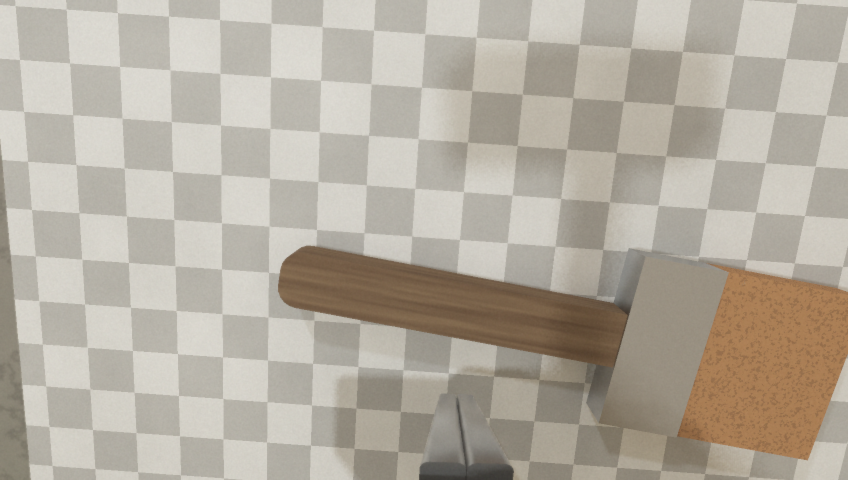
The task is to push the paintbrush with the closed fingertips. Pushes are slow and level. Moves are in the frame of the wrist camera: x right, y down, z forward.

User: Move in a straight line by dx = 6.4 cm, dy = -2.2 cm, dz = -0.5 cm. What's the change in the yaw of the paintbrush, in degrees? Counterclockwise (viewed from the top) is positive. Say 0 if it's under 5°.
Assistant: 0

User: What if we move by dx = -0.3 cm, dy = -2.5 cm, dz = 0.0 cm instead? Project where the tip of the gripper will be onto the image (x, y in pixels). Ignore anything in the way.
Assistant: (447, 323)

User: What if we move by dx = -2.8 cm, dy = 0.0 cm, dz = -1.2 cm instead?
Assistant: (368, 410)
